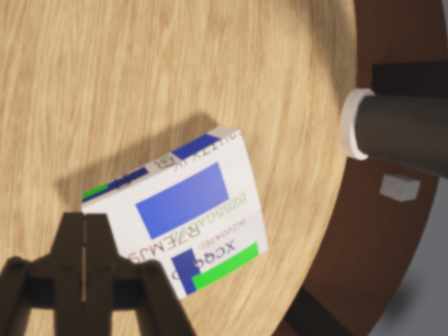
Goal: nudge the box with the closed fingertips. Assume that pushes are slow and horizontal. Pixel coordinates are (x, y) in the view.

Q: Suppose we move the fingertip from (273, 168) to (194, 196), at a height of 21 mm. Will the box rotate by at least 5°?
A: Yes.
